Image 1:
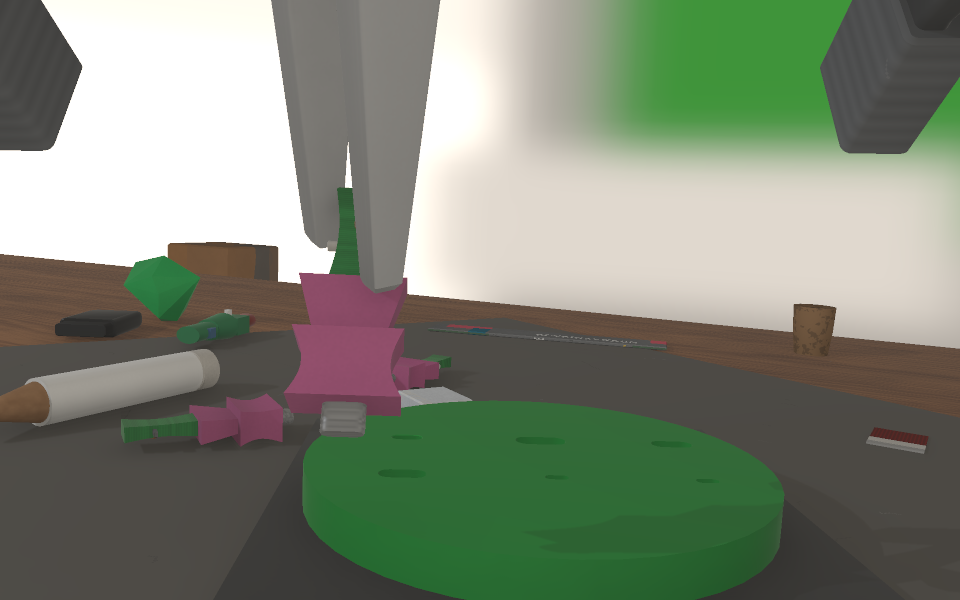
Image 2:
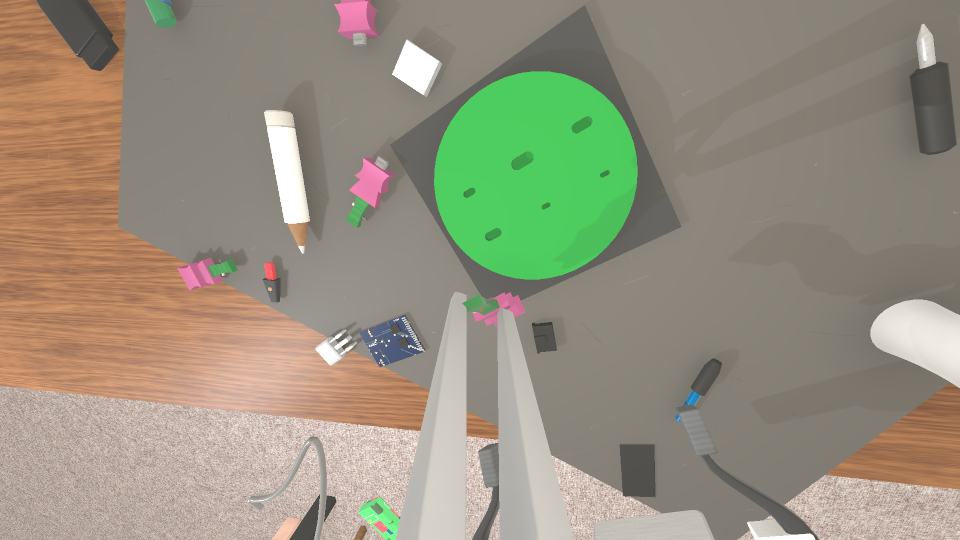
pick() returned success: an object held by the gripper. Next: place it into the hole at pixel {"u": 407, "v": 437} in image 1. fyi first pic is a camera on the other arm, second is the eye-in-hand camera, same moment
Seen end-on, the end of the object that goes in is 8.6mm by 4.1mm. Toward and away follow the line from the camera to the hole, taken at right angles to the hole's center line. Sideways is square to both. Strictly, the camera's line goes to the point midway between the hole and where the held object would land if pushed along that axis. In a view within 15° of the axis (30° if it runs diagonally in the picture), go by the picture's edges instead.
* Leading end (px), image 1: (342, 434)
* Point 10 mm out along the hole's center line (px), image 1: (408, 404)
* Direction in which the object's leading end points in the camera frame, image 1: [0.00, 0.90, -0.44]
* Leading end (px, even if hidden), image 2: (509, 311)
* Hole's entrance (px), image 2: (469, 192)
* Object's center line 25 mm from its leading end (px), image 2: (495, 308)
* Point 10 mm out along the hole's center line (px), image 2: (466, 194)
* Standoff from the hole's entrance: 24 mm
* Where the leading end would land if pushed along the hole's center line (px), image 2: (512, 297)
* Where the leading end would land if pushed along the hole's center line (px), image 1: (339, 552)

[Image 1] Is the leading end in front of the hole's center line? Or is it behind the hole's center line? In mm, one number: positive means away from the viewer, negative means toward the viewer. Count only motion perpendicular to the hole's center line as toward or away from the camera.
-78

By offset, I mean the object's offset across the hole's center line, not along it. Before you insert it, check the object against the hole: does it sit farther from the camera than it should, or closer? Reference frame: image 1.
Closer

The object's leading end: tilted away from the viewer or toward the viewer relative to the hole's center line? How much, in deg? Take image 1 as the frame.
Toward, 33 degrees

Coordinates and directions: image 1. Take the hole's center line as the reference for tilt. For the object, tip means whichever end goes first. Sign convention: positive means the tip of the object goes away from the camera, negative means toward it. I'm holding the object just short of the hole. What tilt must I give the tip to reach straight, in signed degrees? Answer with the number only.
33

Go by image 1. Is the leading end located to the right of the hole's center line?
No

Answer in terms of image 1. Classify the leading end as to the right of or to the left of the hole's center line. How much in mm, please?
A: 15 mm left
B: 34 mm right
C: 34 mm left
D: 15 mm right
A

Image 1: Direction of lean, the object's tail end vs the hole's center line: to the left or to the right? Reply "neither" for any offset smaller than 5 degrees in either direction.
neither

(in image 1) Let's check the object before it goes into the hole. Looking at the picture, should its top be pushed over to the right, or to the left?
Left

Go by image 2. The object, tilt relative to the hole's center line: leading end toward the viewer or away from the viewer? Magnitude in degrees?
Away, 18 degrees
